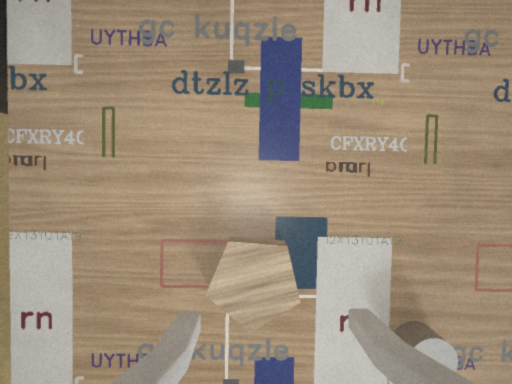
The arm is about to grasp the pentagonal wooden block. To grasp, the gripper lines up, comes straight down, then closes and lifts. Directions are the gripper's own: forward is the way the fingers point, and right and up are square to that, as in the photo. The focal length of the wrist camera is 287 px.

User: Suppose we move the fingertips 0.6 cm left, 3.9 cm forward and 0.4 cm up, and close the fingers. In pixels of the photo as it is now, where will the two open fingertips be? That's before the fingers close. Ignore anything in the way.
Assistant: [202, 283] and [316, 281]

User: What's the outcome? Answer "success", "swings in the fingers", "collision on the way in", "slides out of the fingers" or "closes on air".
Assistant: closes on air

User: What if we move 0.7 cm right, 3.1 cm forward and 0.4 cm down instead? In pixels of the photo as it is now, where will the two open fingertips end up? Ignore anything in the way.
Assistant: [223, 301] and [341, 299]

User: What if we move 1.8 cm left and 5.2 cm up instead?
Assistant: [156, 205] and [306, 203]

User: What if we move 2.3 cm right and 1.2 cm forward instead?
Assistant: [253, 309] and [387, 306]
